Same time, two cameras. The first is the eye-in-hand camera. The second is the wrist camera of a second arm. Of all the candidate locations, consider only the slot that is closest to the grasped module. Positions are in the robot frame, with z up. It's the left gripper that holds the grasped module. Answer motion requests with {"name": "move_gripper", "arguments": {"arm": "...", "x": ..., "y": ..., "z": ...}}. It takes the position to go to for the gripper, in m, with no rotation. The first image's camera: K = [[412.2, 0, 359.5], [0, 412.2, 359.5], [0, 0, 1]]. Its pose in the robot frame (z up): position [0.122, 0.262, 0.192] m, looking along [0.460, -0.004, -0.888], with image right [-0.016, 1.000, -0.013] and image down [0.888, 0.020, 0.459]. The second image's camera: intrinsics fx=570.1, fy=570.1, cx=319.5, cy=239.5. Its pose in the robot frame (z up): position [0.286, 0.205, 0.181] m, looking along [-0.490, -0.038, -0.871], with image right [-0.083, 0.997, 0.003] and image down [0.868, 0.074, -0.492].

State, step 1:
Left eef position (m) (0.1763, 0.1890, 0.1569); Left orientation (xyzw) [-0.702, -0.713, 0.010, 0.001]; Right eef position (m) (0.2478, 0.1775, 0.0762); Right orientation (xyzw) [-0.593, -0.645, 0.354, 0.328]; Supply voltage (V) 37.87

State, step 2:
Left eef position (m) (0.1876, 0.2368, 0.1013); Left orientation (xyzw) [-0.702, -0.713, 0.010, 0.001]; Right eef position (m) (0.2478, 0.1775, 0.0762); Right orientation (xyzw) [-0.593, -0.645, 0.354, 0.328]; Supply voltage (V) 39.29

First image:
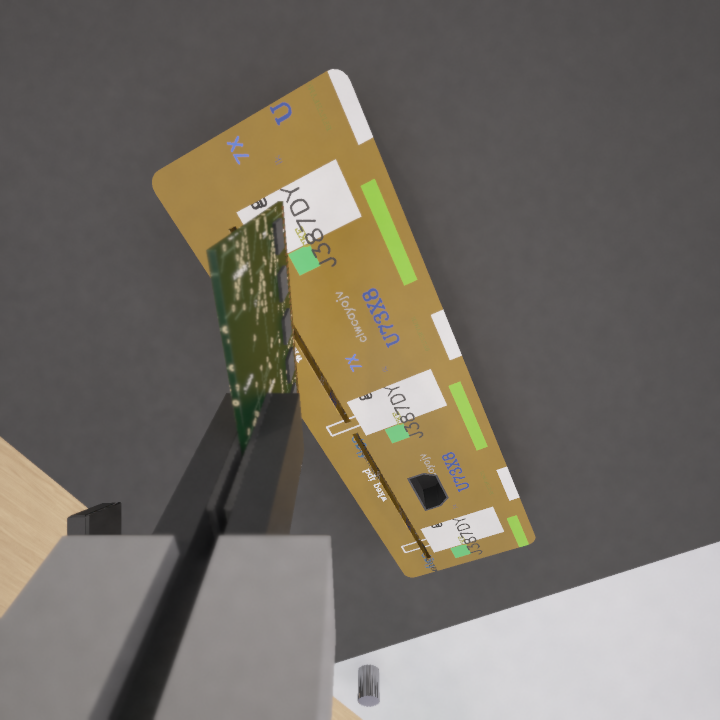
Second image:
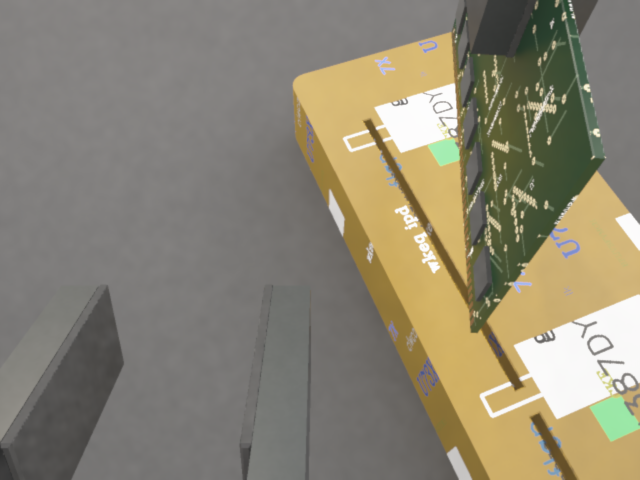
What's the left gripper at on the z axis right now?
0.1013 m

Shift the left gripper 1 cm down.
{"name": "move_gripper", "arguments": {"arm": "left", "x": 0.1876, "y": 0.2368, "z": 0.0913}}

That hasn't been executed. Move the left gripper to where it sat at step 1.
{"name": "move_gripper", "arguments": {"arm": "left", "x": 0.1763, "y": 0.1890, "z": 0.1569}}

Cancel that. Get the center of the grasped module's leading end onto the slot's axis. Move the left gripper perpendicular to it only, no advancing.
{"name": "move_gripper", "arguments": {"arm": "left", "x": 0.1963, "y": 0.2336, "z": 0.1013}}
